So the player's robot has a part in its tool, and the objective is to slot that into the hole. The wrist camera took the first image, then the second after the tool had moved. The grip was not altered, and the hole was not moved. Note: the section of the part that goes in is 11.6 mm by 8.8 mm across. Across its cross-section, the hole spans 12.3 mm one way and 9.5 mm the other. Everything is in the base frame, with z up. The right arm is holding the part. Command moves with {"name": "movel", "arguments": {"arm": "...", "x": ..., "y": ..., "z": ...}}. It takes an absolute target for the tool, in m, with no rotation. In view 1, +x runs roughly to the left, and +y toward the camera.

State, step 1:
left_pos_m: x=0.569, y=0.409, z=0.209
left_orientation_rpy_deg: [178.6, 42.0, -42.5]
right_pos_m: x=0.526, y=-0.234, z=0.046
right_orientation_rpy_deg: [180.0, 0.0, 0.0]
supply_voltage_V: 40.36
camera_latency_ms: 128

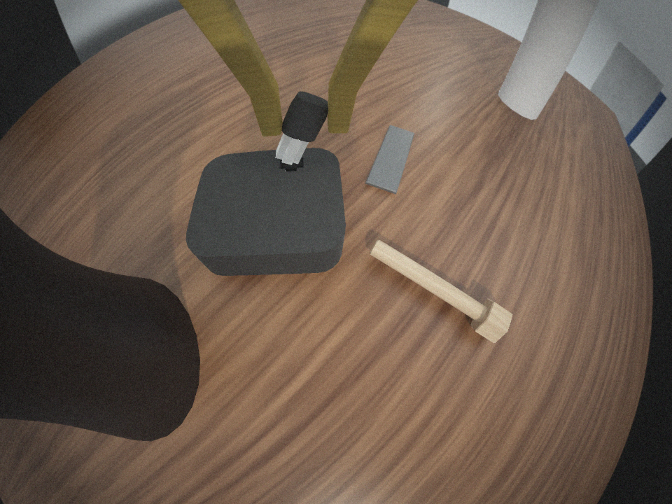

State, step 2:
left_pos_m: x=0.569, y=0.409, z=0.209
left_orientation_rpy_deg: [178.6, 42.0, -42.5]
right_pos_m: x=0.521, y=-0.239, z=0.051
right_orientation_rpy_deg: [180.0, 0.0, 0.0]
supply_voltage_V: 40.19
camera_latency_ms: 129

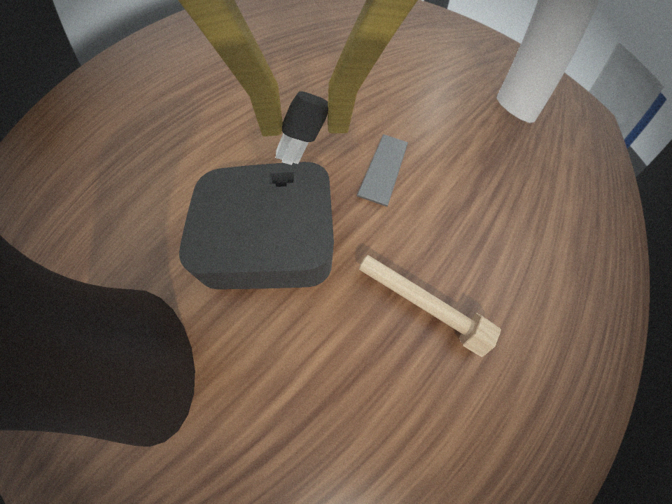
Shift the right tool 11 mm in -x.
{"name": "movel", "arguments": {"arm": "right", "x": 0.510, "y": -0.239, "z": 0.051}}

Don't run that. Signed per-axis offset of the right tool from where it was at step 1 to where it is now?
x=-0.005, y=-0.005, z=0.005

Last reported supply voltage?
40.19 V
